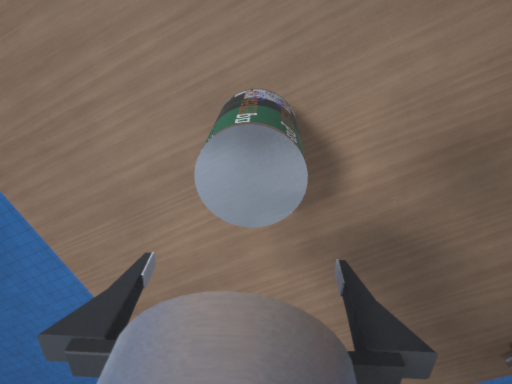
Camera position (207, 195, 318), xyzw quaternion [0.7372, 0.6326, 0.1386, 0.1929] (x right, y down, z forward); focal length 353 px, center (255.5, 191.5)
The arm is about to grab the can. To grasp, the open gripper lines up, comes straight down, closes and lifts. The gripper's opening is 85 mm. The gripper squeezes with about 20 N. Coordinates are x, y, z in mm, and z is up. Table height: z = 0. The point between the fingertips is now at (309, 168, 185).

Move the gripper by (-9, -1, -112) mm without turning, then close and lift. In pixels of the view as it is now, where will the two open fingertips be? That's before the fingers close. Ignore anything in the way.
(194, 154) and (309, 157)

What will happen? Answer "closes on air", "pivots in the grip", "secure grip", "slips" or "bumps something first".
secure grip

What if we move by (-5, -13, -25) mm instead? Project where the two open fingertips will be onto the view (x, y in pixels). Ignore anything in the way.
(142, 223) and (301, 229)

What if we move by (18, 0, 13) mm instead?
(158, 306) and (342, 314)

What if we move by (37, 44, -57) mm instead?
(262, 241) and (394, 246)

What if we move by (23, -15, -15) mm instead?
(149, 277) and (306, 283)
